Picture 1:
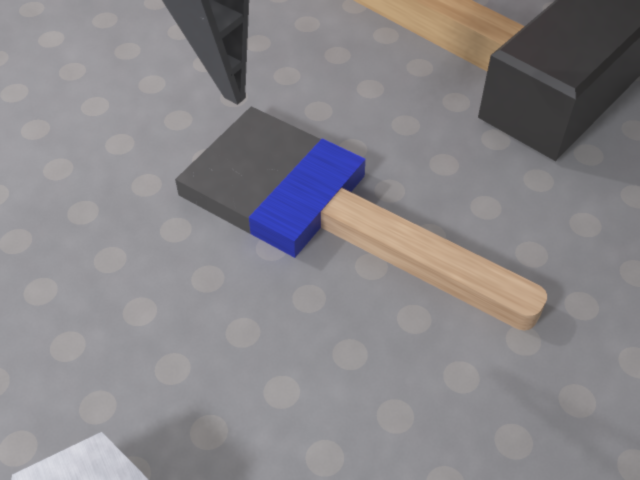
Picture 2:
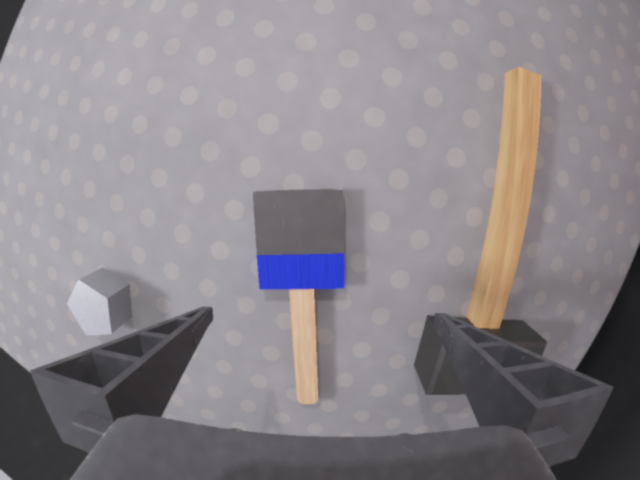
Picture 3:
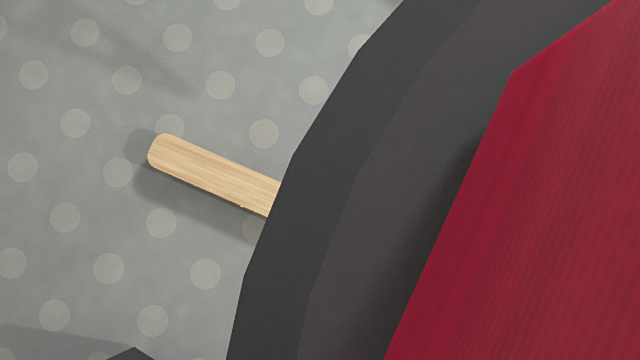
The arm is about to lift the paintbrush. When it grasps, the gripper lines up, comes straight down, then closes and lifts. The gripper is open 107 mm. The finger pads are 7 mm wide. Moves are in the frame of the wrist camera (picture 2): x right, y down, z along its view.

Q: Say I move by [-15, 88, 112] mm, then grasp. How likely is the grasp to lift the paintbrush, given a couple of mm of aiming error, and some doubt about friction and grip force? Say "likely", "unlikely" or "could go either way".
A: likely

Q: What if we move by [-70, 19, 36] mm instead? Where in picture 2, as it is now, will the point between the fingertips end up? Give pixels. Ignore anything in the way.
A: [208, 332]

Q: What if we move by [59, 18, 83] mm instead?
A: [401, 314]

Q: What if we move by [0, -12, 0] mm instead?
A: [323, 293]

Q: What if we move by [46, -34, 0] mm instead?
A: [420, 245]

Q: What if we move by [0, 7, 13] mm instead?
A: [323, 326]

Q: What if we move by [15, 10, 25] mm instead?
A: [351, 325]

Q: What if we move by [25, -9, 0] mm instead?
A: [377, 299]
